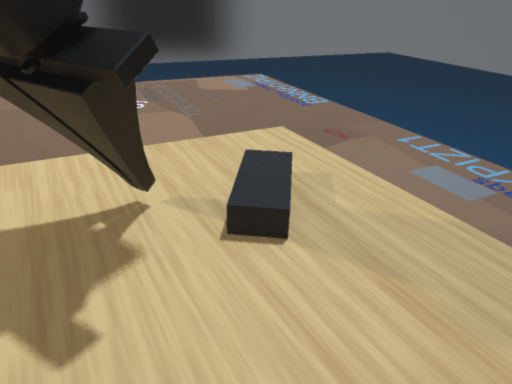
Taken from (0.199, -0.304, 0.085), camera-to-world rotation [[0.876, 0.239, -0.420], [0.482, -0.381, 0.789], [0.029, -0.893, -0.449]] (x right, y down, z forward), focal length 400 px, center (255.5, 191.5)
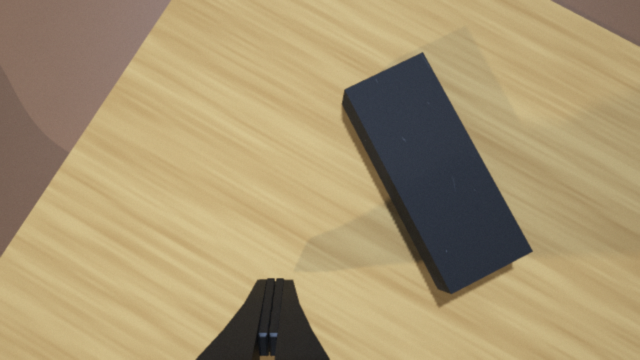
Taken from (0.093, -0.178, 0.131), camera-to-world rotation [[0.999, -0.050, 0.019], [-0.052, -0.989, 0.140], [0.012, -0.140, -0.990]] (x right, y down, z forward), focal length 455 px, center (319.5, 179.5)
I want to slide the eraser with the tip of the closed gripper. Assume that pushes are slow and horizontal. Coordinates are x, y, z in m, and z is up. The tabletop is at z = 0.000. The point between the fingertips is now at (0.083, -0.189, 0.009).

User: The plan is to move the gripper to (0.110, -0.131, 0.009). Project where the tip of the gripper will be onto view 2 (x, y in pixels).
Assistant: (366, 72)

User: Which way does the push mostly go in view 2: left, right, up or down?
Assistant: up

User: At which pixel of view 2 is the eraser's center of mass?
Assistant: (430, 172)

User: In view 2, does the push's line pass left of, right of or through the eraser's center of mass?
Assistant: Left of it

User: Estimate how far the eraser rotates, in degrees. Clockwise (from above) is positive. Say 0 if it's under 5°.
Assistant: 18

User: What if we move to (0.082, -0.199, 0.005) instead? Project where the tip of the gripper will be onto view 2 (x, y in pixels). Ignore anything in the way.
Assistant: (276, 327)

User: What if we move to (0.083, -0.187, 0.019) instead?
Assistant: (272, 286)
